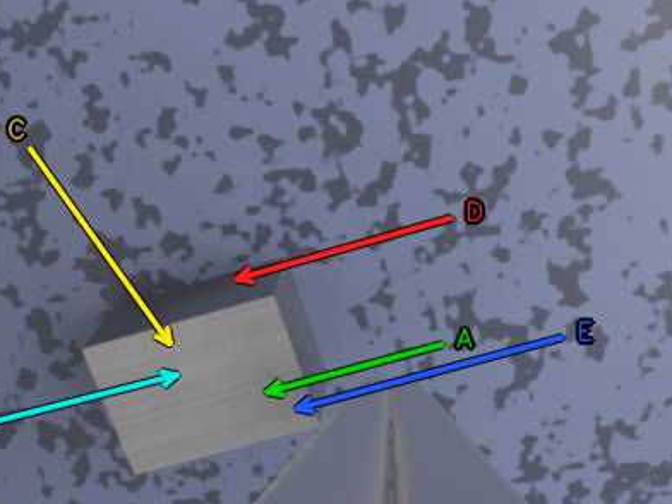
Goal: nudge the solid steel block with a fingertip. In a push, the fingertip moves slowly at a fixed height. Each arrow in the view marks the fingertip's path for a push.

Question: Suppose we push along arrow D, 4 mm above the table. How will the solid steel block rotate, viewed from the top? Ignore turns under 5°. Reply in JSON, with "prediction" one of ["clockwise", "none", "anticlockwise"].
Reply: {"prediction": "anticlockwise"}

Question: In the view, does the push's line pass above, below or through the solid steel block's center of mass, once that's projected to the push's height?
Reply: Above it

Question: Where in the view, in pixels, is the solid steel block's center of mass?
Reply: (212, 362)
